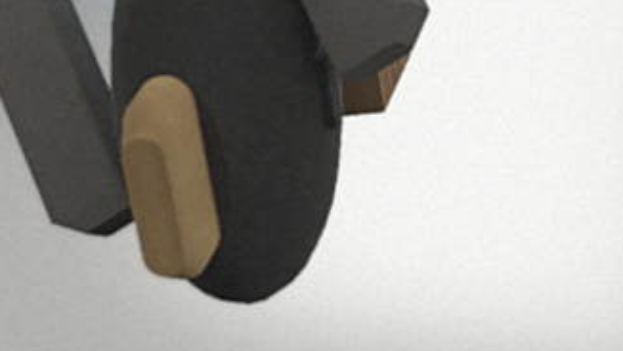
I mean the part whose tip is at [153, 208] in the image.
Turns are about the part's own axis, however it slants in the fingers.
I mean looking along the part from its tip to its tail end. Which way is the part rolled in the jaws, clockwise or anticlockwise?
clockwise

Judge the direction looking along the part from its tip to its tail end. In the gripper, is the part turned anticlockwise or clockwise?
clockwise

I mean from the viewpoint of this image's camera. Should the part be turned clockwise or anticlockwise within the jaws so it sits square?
anticlockwise

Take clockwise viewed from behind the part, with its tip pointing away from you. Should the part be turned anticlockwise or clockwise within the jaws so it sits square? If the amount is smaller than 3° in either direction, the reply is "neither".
clockwise
